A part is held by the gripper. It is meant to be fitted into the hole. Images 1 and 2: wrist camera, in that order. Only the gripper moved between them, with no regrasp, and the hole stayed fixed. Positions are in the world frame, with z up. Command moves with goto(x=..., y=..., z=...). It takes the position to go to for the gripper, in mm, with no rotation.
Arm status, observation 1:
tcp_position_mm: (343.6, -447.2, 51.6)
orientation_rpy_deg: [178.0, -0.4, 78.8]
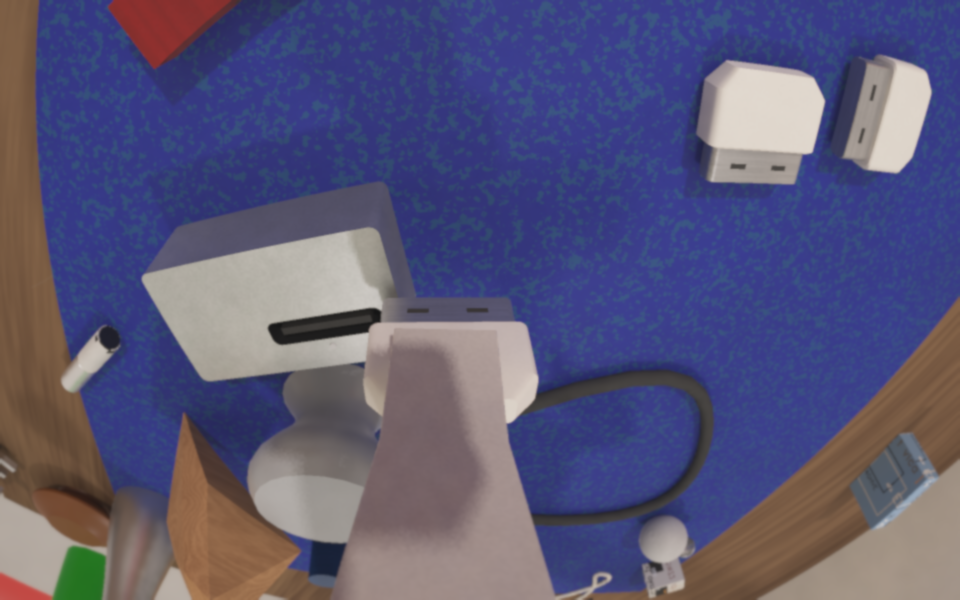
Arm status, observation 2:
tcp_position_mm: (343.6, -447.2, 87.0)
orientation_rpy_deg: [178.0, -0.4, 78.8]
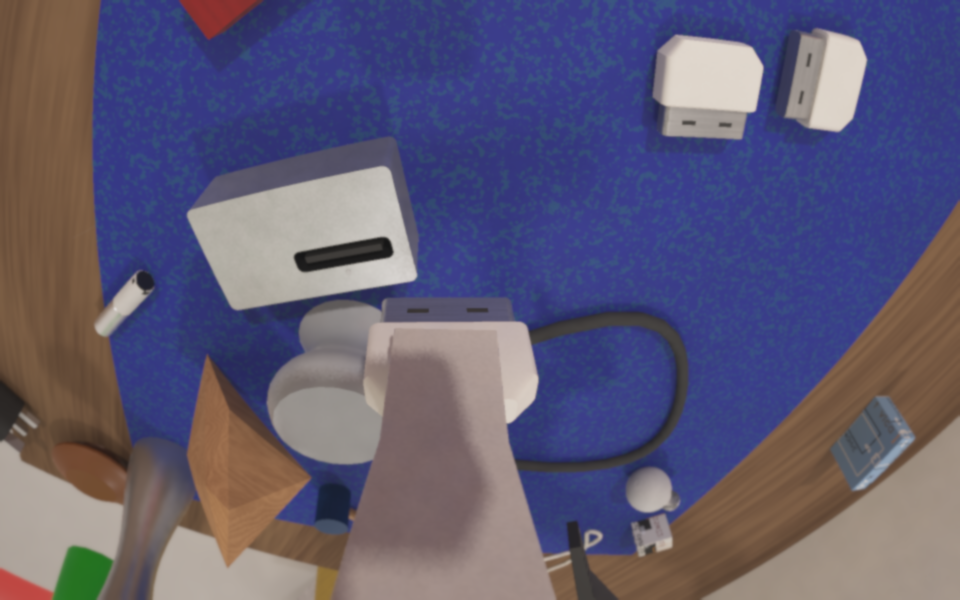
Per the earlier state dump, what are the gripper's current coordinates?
(343.6, -447.2, 87.0)
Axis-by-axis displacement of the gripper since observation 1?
(0.0, 0.0, 35.4)
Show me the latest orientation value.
[178.0, -0.4, 78.8]
